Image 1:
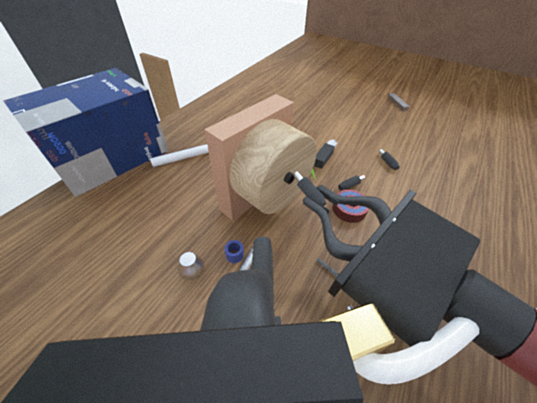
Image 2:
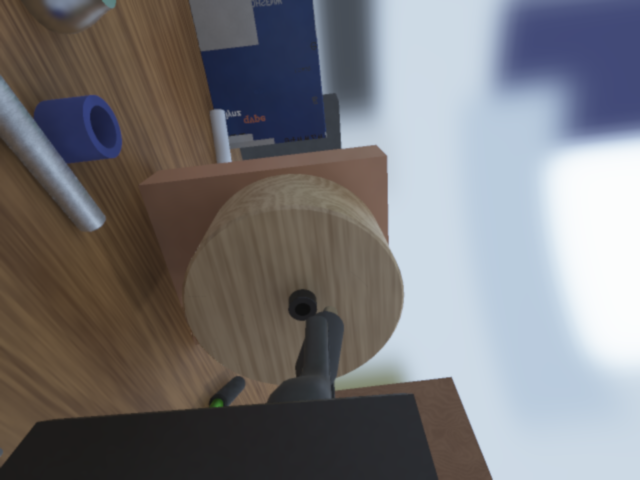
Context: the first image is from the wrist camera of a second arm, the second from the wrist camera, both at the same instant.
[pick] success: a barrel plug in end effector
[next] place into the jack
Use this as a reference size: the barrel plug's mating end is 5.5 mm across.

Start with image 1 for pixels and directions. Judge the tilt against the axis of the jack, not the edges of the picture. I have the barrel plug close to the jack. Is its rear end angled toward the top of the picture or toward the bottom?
Bottom
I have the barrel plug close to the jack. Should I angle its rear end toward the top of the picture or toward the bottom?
Top
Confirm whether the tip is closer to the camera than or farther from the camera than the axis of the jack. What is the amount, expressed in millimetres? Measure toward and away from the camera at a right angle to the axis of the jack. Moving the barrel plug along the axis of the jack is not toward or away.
closer, 7.9 mm
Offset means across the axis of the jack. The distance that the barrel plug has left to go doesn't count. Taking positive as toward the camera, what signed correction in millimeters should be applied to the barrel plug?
-7.9 mm
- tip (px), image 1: [295, 173]
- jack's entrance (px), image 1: [291, 179]
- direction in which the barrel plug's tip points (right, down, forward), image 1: [-0.55, -0.73, 0.40]
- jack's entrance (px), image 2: [302, 309]
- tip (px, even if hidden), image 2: [330, 311]
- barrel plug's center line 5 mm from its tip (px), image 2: [329, 318]
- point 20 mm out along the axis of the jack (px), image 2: [303, 347]
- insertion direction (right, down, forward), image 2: [-0.05, -0.45, 0.89]
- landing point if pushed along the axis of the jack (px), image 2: [329, 305]
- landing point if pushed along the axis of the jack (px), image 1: [292, 171]
